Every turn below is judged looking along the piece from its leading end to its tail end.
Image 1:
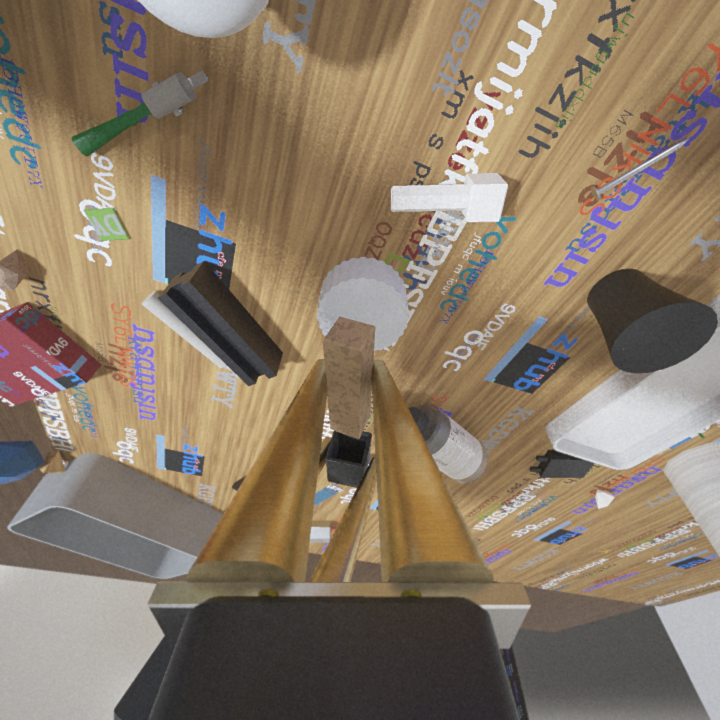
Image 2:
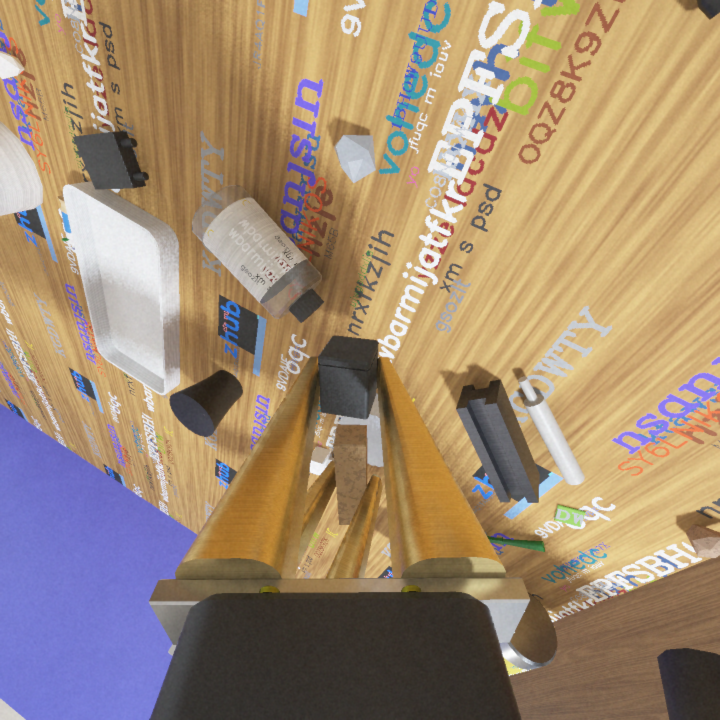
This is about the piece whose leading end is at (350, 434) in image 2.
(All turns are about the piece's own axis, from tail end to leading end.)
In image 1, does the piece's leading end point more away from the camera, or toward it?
Away
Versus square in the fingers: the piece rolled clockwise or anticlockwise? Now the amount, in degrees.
Anticlockwise, 22 deg
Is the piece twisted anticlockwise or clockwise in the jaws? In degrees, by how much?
Anticlockwise, 22 deg
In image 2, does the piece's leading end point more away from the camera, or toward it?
Toward
